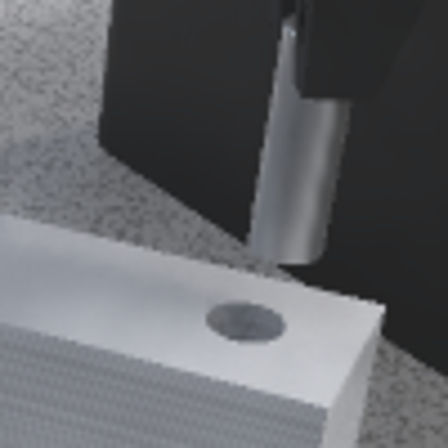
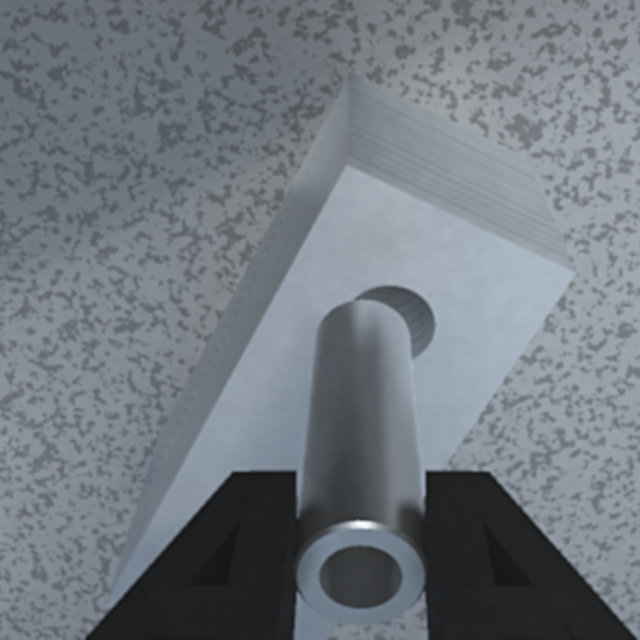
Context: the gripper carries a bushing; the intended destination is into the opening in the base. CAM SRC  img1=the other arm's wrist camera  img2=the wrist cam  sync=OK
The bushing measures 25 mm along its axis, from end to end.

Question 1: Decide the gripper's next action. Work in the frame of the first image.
Move the bushing 3 mm left and 3 mm towards the camera. Then push it straight in.
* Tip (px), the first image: (285, 247)
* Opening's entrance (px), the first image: (245, 322)
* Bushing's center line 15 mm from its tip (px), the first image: (308, 116)
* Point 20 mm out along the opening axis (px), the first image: (273, 153)
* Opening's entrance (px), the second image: (389, 326)
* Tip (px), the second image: (362, 341)
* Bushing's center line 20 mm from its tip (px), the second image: (361, 517)
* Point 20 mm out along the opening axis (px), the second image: (396, 476)
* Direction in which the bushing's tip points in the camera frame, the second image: [0.01, -0.36, 0.93]
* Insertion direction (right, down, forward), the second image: [0.00, -0.37, 0.93]
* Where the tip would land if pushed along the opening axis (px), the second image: (362, 292)
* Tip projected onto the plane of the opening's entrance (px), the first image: (274, 311)
